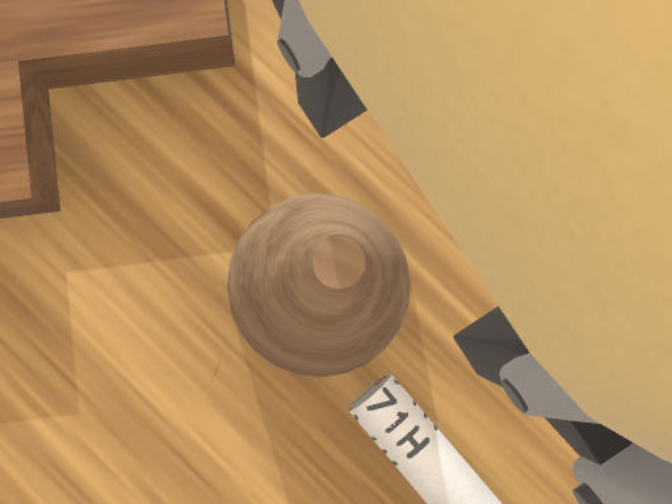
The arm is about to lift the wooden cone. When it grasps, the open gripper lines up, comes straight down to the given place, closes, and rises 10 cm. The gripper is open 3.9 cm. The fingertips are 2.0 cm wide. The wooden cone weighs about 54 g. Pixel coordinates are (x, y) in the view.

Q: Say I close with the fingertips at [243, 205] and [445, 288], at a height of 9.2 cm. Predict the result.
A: It's held firmly, and lifts cleanly.
